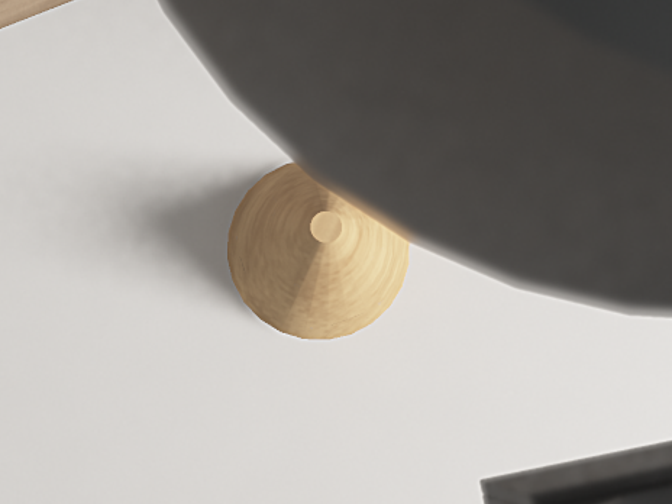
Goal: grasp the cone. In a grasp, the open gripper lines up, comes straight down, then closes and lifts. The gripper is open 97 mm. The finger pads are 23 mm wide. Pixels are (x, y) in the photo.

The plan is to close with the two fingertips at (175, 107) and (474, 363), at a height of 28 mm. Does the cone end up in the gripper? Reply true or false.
true
